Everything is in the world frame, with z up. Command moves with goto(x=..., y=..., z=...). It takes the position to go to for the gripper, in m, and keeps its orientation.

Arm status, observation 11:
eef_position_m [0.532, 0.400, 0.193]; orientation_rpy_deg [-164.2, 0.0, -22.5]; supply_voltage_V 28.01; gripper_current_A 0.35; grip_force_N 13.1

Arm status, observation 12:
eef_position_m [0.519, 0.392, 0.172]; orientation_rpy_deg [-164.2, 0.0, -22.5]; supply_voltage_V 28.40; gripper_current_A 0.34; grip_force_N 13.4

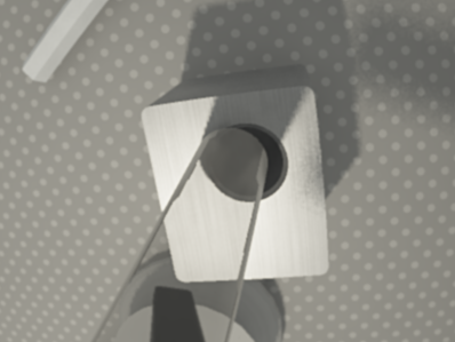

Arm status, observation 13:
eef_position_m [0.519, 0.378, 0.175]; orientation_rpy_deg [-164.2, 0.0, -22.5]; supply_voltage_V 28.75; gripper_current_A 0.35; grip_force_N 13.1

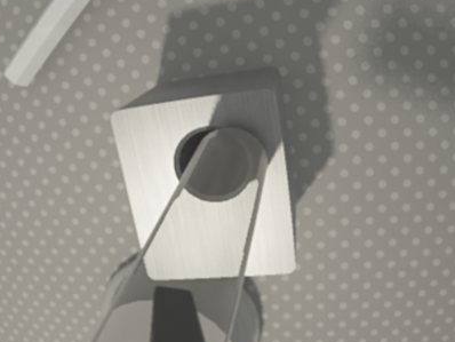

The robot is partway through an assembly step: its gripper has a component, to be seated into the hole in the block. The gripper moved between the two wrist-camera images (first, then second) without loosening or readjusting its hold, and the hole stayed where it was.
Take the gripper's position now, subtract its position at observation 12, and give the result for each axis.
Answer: [0.000, -0.014, 0.003]
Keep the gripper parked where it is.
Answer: goto(x=0.519, y=0.378, z=0.175)
